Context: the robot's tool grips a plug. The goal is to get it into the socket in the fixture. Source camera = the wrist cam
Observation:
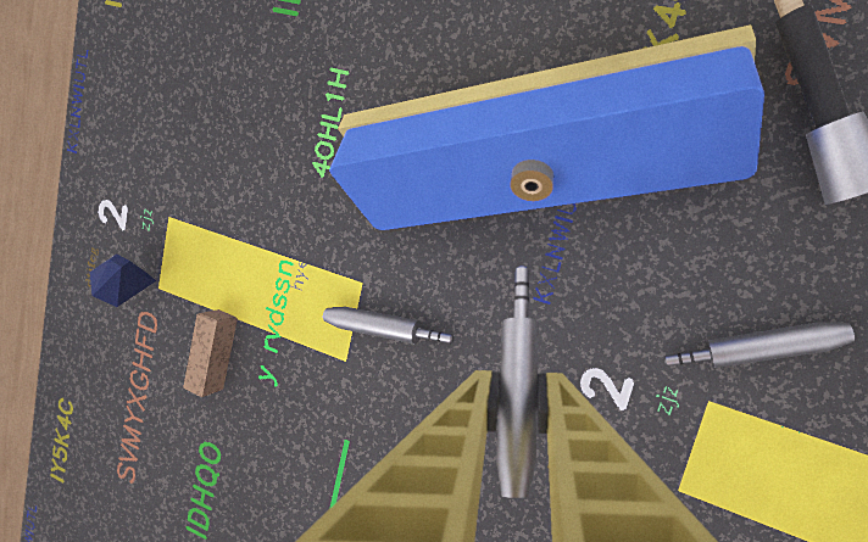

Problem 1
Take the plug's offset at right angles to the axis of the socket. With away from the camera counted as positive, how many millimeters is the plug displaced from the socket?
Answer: -1.5 mm
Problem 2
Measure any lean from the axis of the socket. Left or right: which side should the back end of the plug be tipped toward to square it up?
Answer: Left
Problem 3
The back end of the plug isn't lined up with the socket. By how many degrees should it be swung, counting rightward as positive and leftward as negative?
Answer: -3.7°
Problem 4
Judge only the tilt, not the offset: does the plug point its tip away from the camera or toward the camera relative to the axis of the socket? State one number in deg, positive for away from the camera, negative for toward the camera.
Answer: -13.4
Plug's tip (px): [522, 268]
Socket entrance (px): [531, 186]
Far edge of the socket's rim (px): [531, 191]
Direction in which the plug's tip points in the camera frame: [0.03, -0.93, 0.37]
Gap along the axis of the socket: 29.8 mm
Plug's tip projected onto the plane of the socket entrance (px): [531, 182]
